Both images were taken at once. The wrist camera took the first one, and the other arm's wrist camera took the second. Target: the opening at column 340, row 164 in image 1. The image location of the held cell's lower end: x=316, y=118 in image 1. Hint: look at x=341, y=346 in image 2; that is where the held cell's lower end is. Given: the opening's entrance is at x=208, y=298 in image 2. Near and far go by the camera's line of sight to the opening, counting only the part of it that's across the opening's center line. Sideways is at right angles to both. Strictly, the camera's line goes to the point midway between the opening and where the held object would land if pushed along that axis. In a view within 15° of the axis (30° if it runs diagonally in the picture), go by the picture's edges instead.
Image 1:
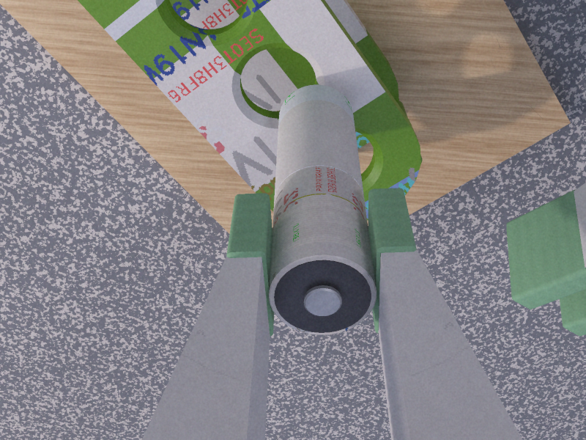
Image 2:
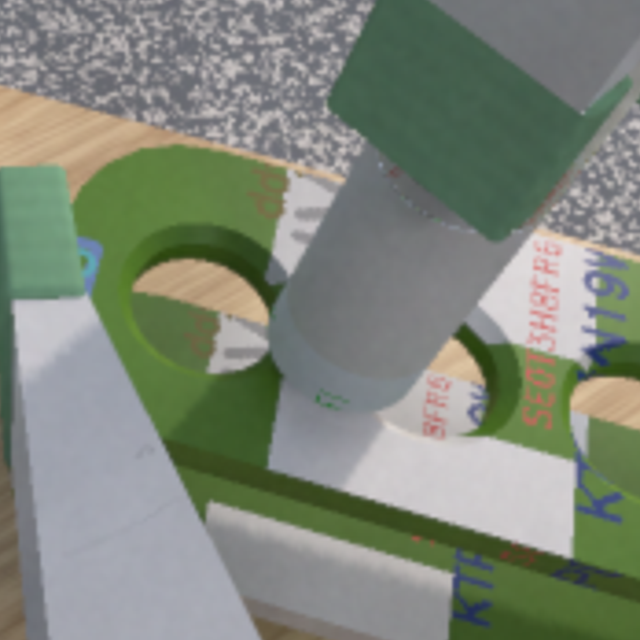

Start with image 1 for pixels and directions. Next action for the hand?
Swing the held cell's tail end 2 deg to the right, pivoting on its tip. Move the held cell 5 mm to the right and 16 mm away from the viewer. Then guide it straight in.
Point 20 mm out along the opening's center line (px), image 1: x=347, y=207
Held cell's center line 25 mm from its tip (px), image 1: x=318, y=172
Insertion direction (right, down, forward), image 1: [-0.03, -0.59, 0.81]
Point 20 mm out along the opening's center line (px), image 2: x=249, y=208
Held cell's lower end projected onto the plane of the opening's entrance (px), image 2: x=334, y=357
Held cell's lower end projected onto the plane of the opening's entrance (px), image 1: x=315, y=112
